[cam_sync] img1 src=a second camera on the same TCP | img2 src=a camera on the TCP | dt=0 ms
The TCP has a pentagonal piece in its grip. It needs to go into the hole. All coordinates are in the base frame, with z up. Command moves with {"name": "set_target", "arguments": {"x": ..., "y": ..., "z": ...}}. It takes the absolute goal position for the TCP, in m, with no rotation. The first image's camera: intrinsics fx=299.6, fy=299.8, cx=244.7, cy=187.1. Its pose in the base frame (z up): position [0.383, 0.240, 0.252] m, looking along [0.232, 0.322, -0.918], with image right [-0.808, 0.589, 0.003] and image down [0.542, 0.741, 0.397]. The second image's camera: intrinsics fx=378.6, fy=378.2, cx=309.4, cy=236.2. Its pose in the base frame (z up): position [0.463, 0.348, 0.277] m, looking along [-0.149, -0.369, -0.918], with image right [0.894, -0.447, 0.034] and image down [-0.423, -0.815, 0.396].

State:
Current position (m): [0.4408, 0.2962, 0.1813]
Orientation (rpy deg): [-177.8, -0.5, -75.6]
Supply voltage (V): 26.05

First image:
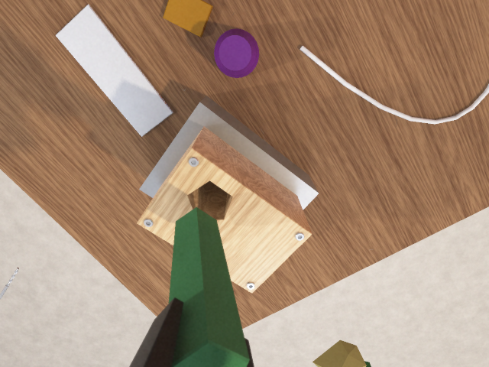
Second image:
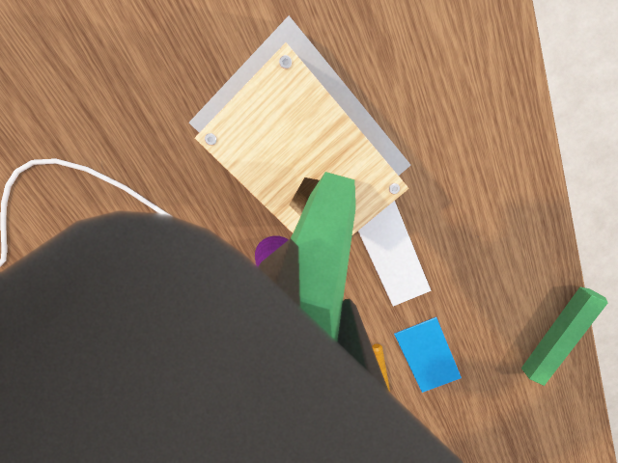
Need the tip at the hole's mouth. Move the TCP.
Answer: {"name": "set_target", "arguments": {"x": 0.4302, "y": 0.2931, "z": 0.1693}}
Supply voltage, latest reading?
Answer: 26.05 V
